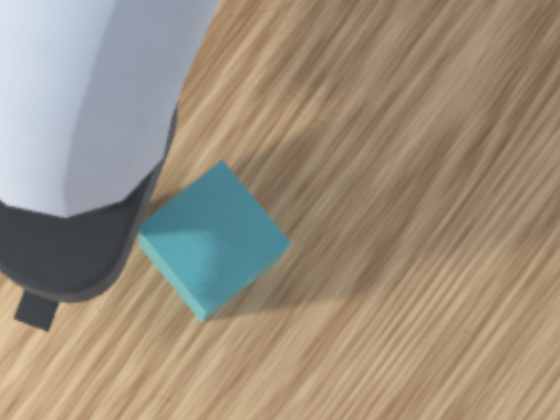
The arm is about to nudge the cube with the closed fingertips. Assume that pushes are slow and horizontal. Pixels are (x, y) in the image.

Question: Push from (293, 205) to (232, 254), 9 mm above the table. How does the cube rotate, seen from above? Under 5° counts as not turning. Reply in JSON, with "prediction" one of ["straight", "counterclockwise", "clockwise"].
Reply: {"prediction": "clockwise"}
